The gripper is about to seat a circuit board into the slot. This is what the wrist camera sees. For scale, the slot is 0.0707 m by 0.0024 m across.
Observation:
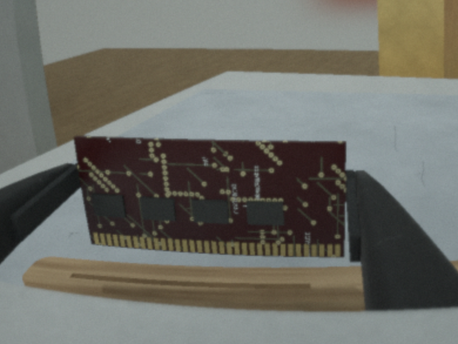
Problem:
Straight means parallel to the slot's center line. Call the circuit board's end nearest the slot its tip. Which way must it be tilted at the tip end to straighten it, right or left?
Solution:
right
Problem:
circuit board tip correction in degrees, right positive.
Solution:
3
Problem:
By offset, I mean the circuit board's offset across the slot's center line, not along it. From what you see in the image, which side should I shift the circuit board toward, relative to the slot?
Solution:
The left
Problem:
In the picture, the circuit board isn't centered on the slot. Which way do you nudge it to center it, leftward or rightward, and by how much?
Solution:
Leftward, 10 mm
